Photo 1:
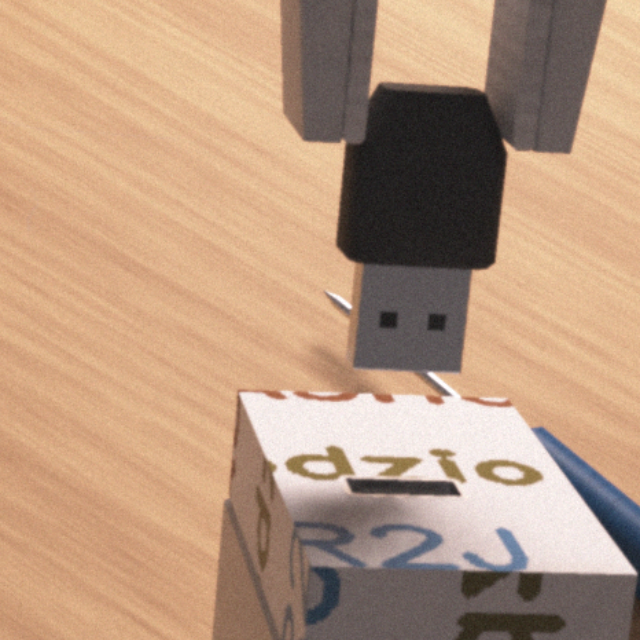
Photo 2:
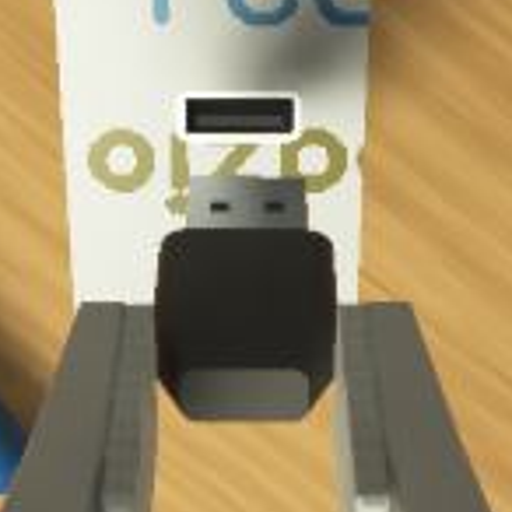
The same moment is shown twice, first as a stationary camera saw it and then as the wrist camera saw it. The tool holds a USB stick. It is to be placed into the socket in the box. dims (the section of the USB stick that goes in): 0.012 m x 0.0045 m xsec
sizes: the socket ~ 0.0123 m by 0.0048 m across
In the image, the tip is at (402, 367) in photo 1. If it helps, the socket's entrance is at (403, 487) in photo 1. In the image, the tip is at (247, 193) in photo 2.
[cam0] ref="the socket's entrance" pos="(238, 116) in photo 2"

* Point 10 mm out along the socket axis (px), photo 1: (412, 401)

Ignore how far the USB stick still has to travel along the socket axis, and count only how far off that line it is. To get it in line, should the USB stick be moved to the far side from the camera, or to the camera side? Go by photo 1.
To the camera side, 1.7 mm.
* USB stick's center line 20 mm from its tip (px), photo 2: (245, 317)
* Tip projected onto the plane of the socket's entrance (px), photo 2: (247, 132)

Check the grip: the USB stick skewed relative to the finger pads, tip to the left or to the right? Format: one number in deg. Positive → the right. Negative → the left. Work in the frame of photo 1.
-1

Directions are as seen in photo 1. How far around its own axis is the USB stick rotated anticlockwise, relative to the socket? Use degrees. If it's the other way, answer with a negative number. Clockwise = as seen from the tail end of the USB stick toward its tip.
0
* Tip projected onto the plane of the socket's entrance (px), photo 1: (390, 480)
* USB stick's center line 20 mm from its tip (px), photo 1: (422, 185)

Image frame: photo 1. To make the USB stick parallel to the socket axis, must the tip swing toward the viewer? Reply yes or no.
No

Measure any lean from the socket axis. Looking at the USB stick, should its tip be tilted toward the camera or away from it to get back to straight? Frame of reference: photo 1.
away
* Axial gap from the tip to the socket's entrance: 13.2 mm
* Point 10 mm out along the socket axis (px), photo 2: (238, 160)

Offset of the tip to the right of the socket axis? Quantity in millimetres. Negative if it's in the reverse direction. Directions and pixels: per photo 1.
-1.4

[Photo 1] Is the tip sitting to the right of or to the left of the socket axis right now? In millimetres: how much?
Left, 1.4 mm
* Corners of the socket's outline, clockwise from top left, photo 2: (183, 97), (294, 97), (293, 135), (184, 135)
